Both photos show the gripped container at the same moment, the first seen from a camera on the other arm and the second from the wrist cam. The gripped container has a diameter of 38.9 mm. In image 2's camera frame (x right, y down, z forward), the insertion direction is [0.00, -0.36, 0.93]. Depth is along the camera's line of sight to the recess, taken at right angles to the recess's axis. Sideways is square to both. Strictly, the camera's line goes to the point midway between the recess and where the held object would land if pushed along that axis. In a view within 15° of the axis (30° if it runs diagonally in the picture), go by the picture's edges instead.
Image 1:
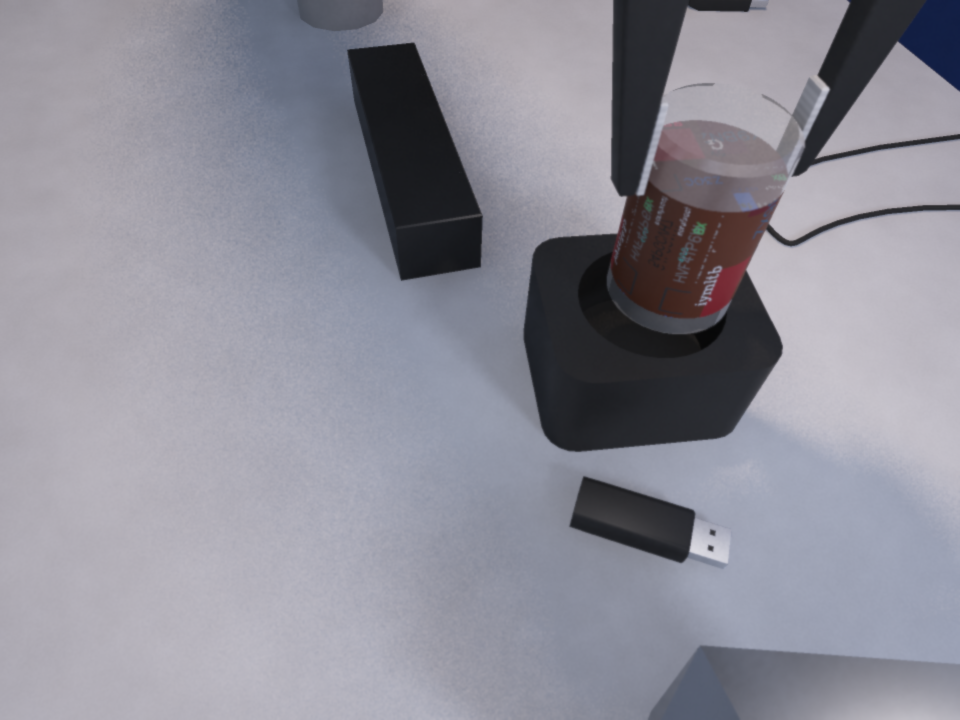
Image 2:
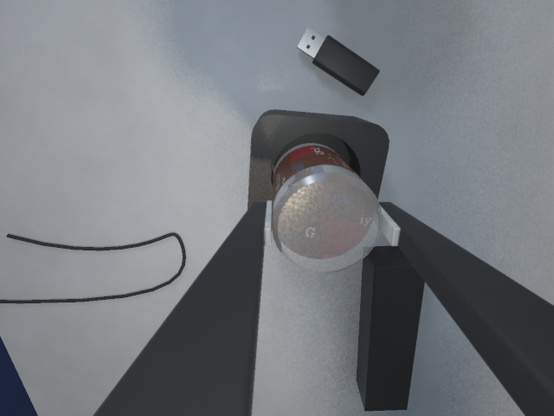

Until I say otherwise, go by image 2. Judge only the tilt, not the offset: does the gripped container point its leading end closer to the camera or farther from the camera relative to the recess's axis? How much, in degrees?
0°
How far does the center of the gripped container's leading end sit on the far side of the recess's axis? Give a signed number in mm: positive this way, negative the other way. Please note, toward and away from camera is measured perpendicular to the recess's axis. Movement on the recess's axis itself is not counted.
-2
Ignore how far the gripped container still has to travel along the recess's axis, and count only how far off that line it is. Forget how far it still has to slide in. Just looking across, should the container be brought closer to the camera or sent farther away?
farther away
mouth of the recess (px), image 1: (651, 299)
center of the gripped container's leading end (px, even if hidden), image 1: (666, 291)
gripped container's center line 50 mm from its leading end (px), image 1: (712, 161)
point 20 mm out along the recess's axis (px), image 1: (667, 254)
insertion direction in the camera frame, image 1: [-0.03, 0.60, 0.80]
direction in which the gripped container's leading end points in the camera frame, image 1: [-0.02, 0.60, 0.80]
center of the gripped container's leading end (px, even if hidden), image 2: (309, 179)
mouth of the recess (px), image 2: (315, 178)
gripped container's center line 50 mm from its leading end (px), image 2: (322, 215)
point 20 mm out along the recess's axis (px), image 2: (320, 189)
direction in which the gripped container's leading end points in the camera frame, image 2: [-0.01, -0.36, 0.93]
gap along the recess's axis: 3 mm
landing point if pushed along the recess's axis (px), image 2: (308, 177)
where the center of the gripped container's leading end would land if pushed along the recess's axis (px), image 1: (663, 298)
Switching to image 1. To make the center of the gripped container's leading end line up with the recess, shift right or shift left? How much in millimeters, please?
left, 3 mm
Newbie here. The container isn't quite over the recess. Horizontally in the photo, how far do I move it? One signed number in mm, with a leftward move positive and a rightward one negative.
+3 mm
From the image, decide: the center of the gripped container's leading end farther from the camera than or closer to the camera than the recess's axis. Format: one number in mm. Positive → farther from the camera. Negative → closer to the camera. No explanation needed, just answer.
2
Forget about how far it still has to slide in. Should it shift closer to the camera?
Yes
